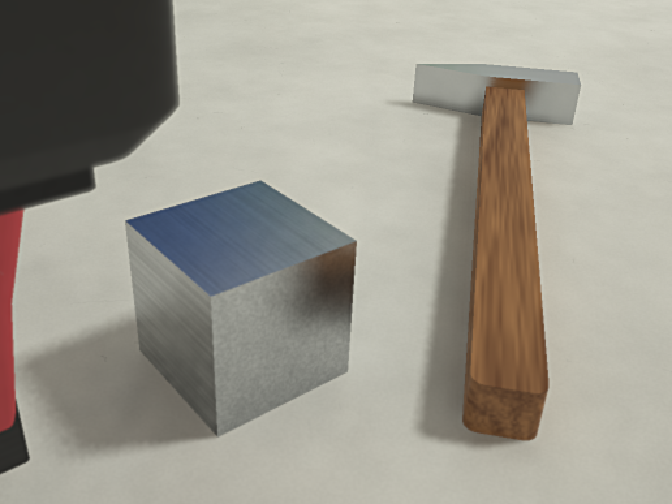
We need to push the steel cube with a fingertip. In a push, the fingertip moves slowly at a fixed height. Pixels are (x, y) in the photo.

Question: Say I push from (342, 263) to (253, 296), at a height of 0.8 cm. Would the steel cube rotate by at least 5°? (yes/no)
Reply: yes
